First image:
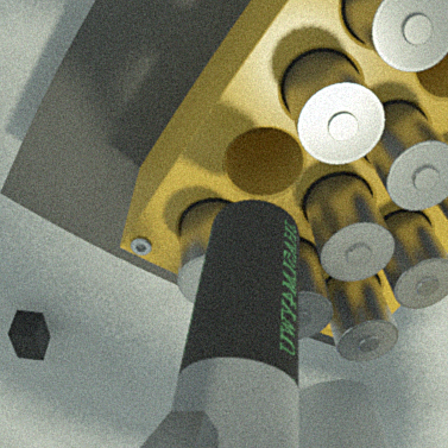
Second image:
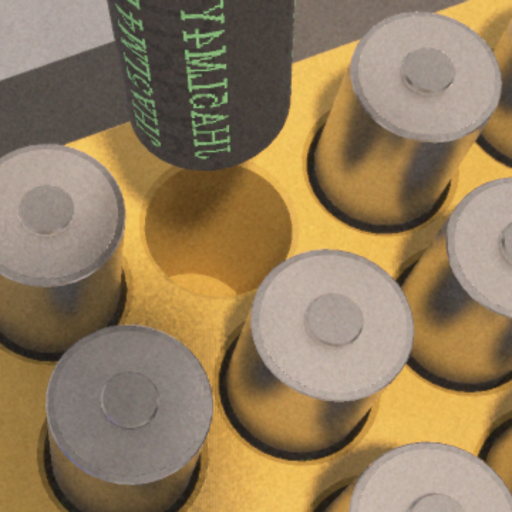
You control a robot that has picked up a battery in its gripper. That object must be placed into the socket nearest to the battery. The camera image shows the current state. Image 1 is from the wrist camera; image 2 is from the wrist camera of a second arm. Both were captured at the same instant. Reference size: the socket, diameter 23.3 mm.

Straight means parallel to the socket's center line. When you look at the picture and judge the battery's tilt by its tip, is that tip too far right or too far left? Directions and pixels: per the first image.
The tip is too far right.

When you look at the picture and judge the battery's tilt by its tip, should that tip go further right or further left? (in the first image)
The tip should go further left.

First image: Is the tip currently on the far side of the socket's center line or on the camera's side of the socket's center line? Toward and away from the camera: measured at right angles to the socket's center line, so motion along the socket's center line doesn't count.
Far side

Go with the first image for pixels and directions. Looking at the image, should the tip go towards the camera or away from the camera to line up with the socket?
Towards

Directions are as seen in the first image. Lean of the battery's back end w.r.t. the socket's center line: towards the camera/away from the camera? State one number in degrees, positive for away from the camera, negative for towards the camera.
1.5

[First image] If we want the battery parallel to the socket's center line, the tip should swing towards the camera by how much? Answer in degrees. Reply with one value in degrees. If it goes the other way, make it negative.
-1.5
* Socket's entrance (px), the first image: (264, 164)
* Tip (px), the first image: (255, 233)
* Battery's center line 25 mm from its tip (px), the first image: (246, 311)
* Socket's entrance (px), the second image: (219, 225)
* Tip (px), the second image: (208, 102)
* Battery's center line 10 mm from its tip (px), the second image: (205, 53)
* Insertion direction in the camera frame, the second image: [-0.01, 0.31, 0.95]
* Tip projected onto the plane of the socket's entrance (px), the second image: (186, 215)
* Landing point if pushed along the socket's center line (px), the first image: (247, 168)

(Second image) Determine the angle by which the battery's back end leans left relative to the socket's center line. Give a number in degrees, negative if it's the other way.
9.0

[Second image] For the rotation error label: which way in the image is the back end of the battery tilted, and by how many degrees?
Left, 9.0°
